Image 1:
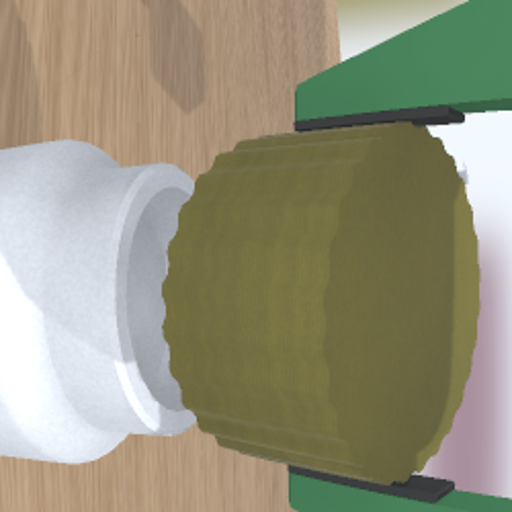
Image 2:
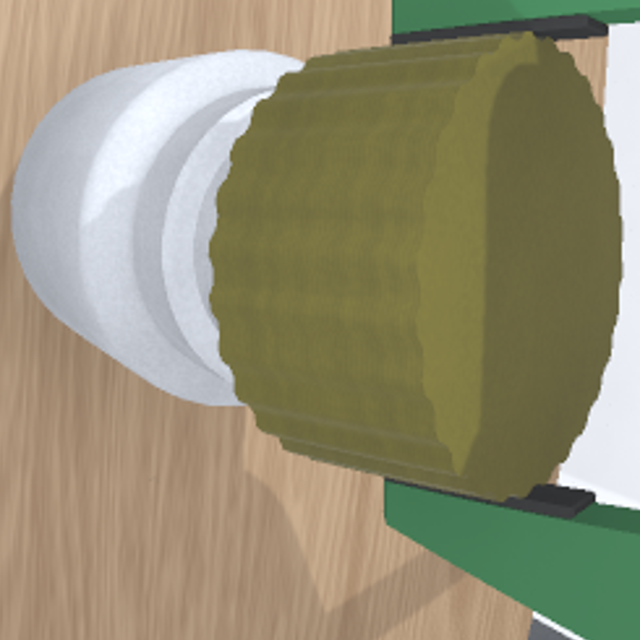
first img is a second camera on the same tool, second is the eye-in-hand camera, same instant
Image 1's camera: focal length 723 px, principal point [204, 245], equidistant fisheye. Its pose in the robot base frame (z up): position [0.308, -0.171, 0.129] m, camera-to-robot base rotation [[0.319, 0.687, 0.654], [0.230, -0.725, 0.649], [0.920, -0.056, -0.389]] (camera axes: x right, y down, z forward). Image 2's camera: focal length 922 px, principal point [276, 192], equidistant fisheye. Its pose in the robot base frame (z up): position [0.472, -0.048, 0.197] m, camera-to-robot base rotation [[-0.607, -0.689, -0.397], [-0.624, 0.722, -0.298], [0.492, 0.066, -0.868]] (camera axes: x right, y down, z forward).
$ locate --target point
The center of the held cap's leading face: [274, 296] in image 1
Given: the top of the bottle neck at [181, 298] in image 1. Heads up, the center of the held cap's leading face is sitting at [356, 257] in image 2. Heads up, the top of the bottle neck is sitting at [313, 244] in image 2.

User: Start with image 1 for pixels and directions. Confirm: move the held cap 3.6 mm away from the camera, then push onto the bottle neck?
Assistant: Not yet. That move goes the wrong way. Tilt the held cap's back end 4 degrees up in the image and 19 degrees away from the camera, pivoting on its leading end. Shift the held cap 3.6 mm toward the camera. Then push it straight on.
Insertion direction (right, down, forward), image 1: [-0.92, 0.06, 0.39]
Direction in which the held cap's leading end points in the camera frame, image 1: [-0.75, -0.01, 0.67]
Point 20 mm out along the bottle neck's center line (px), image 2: [386, 260]
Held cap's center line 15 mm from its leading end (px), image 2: [445, 262]
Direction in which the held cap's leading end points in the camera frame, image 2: [-0.75, -0.01, 0.67]
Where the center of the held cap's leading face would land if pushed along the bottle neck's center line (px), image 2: [294, 243]
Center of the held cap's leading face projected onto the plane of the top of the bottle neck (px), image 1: [189, 299]
